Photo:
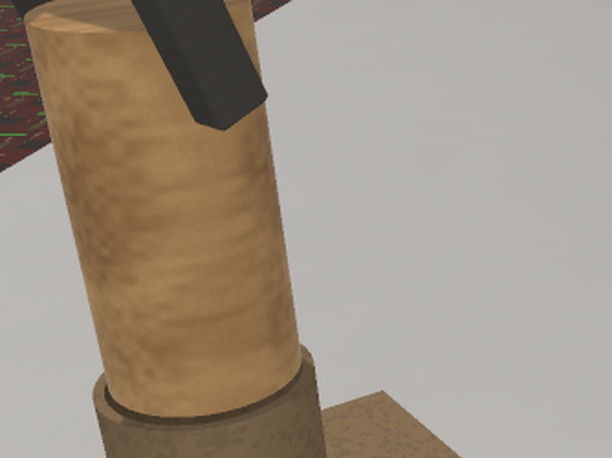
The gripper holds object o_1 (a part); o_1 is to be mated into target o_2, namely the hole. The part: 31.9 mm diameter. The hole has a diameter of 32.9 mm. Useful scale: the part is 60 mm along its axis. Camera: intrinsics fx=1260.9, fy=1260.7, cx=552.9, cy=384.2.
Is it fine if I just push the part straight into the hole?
Yes. It's lined up and straight, so slide it straight in.
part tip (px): x=206, y=369
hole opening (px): x=205, y=376
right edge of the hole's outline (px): x=302, y=359
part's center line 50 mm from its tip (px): x=152, y=75
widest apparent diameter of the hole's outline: 201 px
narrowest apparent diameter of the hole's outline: 87 px
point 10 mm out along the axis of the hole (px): x=195, y=323
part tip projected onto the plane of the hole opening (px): x=207, y=376
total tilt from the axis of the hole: 0 degrees
